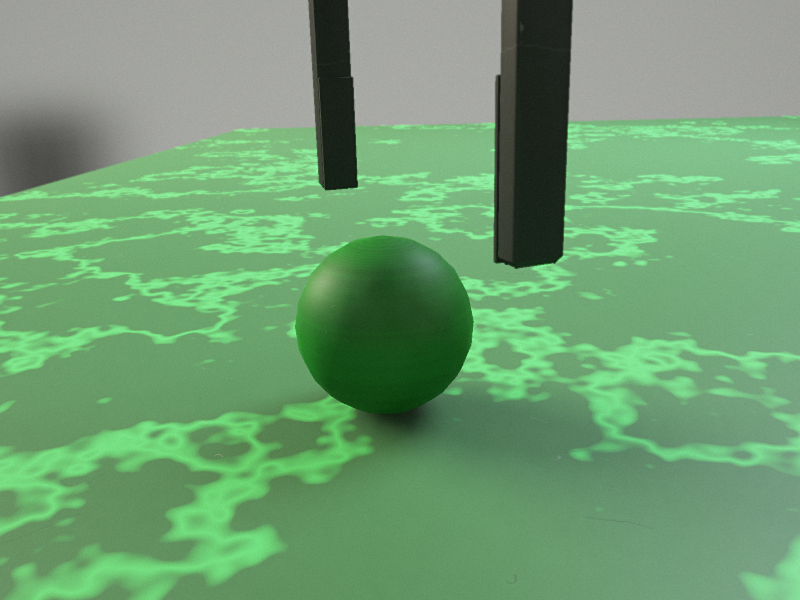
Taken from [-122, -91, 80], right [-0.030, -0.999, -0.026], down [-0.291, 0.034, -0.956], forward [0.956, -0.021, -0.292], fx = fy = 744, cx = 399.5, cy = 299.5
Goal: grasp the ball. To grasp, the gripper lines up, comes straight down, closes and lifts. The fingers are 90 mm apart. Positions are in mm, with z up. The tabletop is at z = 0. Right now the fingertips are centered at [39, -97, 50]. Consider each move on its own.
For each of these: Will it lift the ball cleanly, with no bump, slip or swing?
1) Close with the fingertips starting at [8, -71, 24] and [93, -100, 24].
Yes
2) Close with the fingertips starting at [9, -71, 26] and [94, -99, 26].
Yes
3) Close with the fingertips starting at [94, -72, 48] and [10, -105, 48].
No
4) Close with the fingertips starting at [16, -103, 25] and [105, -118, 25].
No
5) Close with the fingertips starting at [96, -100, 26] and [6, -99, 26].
Yes
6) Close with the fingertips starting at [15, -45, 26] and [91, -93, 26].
No
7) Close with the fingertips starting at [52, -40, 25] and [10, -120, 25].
No
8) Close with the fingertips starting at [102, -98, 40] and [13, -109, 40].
No
